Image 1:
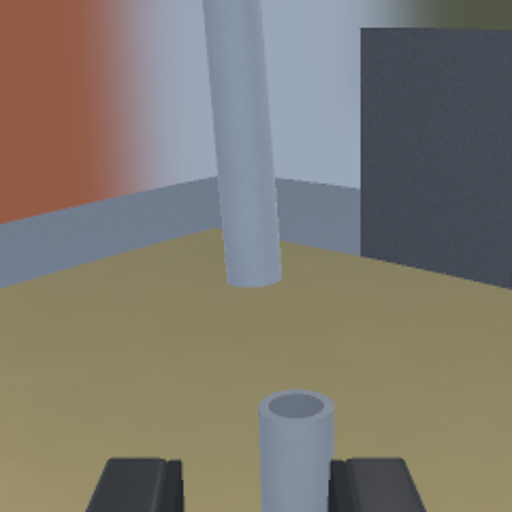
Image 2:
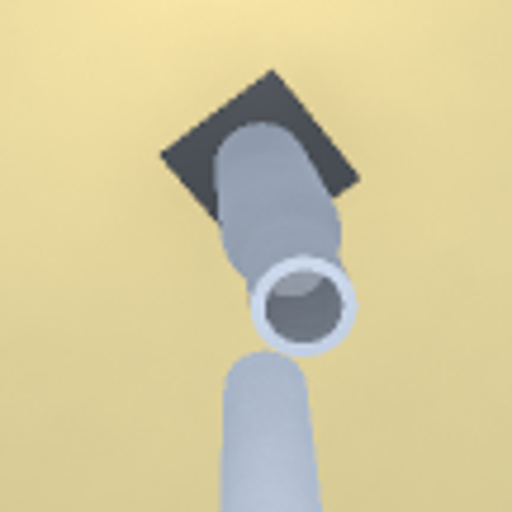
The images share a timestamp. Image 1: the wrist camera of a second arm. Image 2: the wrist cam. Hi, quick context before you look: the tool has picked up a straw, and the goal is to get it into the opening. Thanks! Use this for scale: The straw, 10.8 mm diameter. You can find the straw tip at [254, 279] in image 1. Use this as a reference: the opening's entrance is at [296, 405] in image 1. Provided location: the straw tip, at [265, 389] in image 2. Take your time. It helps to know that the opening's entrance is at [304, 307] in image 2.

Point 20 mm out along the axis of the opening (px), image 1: [295, 314]
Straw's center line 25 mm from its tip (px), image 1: [244, 153]
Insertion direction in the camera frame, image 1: [0.03, 0.91, 0.41]
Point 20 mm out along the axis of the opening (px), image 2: [314, 342]
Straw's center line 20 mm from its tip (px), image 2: [267, 445]
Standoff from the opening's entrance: 26.7 mm
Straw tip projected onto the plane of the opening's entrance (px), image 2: [257, 336]
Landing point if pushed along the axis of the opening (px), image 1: [258, 401]
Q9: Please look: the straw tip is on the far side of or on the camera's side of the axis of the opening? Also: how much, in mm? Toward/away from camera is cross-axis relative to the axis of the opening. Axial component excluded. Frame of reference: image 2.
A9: 2.9 mm to the far side
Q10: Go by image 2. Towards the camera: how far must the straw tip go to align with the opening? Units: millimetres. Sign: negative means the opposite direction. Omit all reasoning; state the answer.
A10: 2.9
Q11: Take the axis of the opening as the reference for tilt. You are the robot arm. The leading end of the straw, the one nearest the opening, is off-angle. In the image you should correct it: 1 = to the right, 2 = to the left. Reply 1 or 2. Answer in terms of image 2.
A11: 2
